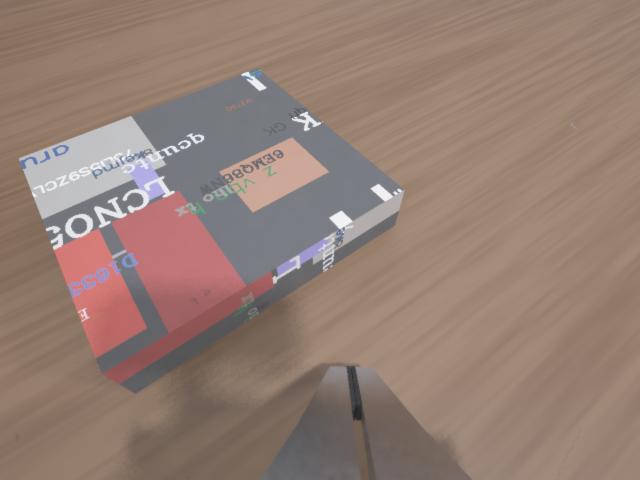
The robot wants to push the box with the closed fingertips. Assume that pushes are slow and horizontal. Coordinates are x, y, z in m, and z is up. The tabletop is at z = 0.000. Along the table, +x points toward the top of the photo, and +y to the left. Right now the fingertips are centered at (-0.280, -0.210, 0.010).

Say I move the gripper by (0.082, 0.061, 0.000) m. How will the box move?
It slides along with almost no turn.

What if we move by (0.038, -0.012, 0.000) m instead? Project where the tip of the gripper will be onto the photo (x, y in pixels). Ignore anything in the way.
(373, 287)
